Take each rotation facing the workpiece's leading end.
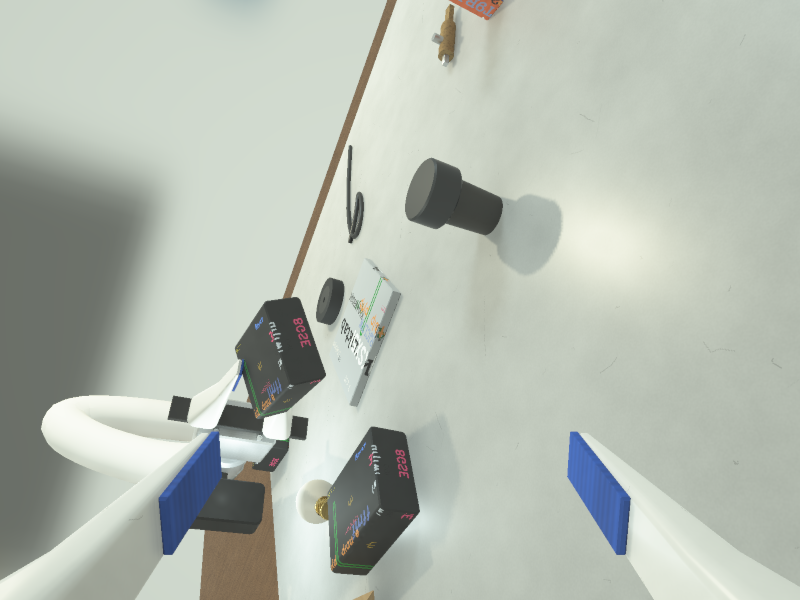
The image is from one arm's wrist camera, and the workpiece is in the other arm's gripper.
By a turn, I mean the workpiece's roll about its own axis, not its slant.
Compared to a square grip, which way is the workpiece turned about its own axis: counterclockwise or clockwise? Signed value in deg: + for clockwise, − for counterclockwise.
-26
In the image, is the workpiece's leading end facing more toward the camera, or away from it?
Toward
